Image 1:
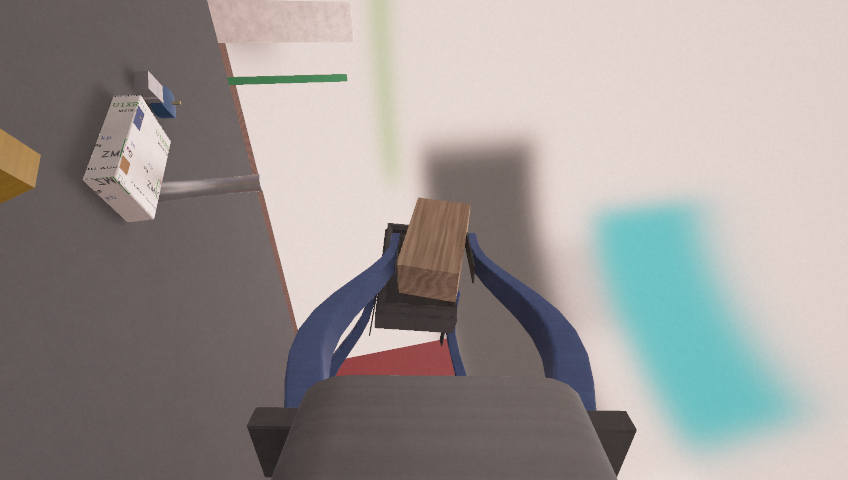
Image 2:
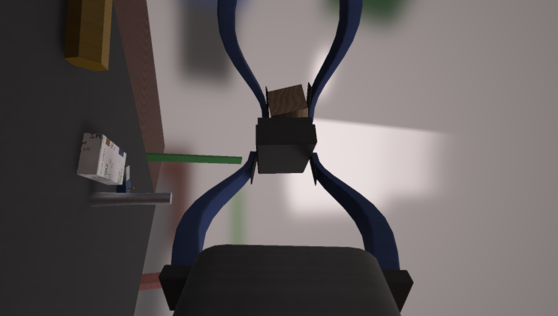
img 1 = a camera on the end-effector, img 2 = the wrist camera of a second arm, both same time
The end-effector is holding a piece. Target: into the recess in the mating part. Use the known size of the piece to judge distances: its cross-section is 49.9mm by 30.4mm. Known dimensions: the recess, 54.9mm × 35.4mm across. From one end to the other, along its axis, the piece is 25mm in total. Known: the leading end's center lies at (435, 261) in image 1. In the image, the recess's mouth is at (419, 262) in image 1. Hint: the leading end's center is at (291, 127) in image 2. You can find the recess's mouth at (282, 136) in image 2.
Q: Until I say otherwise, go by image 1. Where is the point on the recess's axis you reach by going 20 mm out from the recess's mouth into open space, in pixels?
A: (423, 240)

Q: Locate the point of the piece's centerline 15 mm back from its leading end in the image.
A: (436, 244)

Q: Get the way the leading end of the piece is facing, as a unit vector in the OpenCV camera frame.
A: [0.01, 0.67, 0.74]

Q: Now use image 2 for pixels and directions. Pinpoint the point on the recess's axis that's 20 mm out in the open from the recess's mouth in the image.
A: (281, 118)

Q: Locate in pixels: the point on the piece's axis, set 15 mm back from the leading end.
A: (288, 113)

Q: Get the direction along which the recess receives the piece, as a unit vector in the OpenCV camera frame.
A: [0.04, 0.92, -0.40]

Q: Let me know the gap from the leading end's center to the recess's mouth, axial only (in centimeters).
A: 0.73 cm

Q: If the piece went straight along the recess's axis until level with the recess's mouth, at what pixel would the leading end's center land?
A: (292, 134)

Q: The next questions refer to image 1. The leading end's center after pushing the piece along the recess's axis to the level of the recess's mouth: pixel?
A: (433, 269)

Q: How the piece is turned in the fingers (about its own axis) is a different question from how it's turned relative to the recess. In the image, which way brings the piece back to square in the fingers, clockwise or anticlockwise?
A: anticlockwise

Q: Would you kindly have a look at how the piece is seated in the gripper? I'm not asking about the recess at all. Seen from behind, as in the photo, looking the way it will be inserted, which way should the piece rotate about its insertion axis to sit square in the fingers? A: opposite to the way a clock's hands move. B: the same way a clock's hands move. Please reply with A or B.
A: A

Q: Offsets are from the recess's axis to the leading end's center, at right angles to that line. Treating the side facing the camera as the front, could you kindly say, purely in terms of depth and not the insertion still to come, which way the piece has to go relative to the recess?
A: Toward the back

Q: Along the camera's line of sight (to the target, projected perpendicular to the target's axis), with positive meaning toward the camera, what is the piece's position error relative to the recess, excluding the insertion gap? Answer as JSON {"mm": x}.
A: {"mm": 2.5}

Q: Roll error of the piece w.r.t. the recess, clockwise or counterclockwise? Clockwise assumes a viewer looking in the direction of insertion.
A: Clockwise

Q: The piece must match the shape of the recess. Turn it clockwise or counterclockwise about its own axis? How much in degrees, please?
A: Counterclockwise, 11 degrees

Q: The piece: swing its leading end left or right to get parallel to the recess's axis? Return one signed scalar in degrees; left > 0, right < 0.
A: 7

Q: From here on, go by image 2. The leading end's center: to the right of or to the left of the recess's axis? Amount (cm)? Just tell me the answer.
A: Right, 0.91 cm

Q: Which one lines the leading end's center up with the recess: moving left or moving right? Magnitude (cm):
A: Left, 0.91 cm
